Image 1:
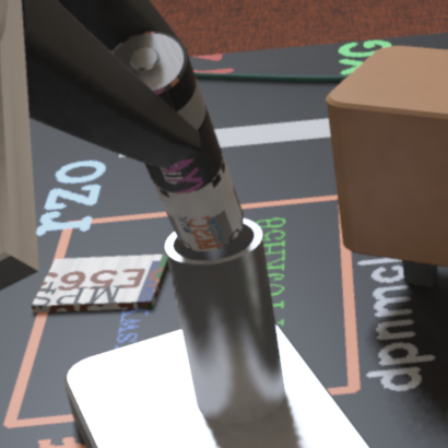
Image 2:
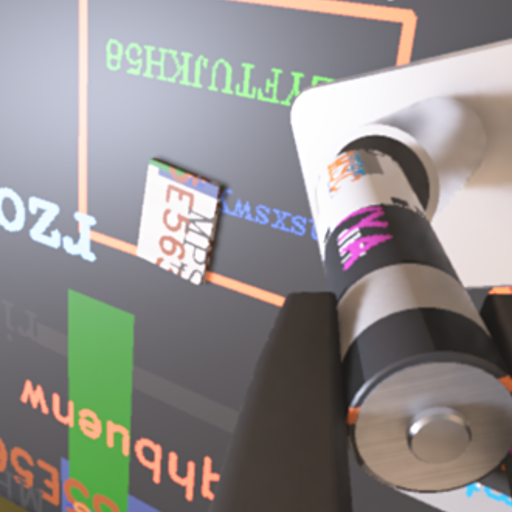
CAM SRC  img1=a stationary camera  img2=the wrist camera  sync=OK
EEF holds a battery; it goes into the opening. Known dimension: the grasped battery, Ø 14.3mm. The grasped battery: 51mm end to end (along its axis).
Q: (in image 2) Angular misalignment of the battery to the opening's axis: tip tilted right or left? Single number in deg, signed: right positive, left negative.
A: -27
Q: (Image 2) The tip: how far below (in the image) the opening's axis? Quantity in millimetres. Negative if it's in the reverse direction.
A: 0.3
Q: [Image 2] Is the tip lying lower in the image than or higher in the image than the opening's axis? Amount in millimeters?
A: lower, 0.3 mm
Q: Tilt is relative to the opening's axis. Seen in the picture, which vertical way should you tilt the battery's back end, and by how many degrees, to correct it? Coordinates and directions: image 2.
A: Up, 6°
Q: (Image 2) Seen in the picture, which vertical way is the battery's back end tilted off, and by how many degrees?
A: Down, 6°
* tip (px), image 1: (209, 222)
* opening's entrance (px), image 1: (213, 239)
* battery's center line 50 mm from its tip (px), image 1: (146, 62)
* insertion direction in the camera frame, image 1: [0.07, 0.84, 0.54]
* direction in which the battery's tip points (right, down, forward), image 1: [0.08, 0.48, 0.87]
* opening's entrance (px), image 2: (377, 186)
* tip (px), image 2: (360, 192)
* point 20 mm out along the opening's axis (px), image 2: (326, 223)
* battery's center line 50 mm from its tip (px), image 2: (436, 429)
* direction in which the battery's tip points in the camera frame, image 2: [-0.01, -0.37, 0.93]
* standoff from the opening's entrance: 3.2 mm
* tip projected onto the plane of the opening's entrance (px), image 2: (368, 187)
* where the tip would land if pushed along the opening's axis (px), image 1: (211, 236)
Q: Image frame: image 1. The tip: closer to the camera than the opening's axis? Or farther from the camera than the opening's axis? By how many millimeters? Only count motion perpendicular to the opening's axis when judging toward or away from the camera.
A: farther, 1.5 mm
